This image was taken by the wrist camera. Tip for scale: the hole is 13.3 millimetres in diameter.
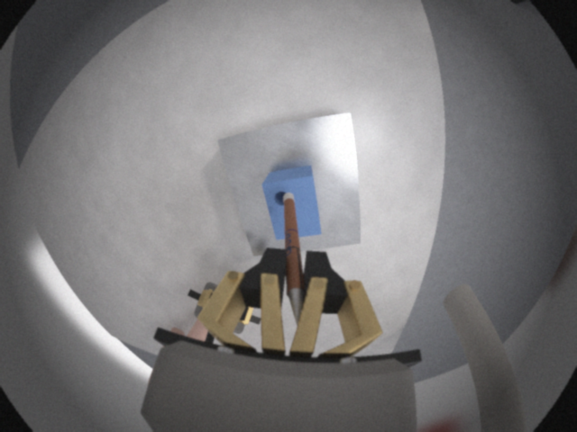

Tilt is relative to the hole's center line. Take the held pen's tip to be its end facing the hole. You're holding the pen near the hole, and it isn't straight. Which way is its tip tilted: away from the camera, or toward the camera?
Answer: toward

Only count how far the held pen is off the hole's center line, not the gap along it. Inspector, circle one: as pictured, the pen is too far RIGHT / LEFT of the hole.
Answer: Right

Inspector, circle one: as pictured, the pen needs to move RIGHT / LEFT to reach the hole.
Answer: Left

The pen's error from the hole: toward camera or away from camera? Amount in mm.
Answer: Toward camera, 10 mm.

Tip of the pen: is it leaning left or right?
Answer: Left.

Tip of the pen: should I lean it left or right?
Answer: Right.
